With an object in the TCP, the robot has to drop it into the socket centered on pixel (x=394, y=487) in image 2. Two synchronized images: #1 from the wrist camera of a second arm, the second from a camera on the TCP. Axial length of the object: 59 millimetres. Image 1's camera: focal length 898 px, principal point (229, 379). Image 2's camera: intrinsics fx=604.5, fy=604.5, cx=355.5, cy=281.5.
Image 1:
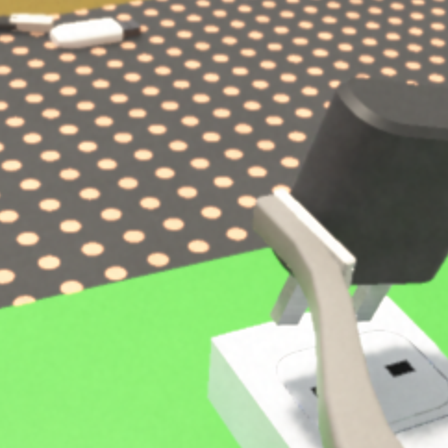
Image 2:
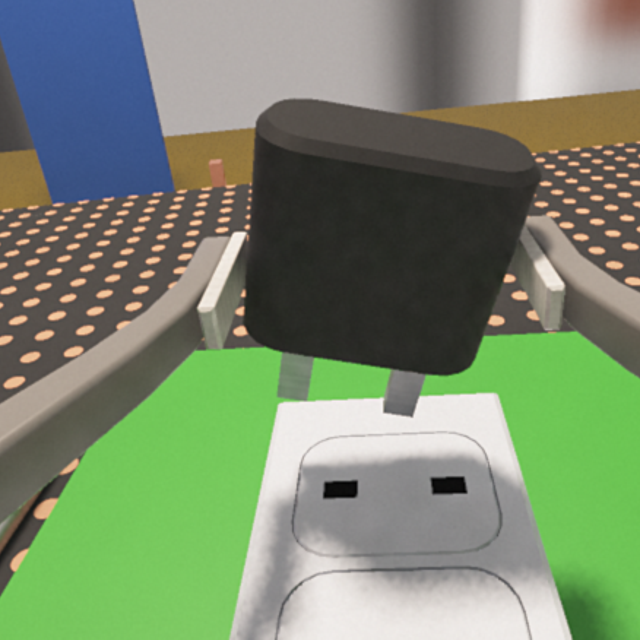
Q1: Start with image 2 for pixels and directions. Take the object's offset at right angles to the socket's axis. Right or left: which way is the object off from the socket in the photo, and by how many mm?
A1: Left, 8.6 mm

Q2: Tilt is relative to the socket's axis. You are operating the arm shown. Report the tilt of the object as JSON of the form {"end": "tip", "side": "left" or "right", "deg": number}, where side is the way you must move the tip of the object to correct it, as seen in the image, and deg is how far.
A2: {"end": "tip", "side": "right", "deg": 13}

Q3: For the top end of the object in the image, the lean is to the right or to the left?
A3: right

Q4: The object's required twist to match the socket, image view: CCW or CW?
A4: CCW

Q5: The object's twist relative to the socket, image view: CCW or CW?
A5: CW

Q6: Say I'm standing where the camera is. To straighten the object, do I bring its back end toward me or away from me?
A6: Away

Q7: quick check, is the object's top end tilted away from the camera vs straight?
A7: no

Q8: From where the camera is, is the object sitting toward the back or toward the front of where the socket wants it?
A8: back

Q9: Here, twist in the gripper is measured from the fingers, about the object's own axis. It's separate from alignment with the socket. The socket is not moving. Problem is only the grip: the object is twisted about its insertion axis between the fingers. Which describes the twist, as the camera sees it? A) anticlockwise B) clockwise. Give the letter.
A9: B

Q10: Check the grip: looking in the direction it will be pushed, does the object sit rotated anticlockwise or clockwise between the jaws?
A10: It sits rotated clockwise between the jaws.

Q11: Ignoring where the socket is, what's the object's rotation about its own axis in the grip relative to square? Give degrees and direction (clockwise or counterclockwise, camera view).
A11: 3° clockwise
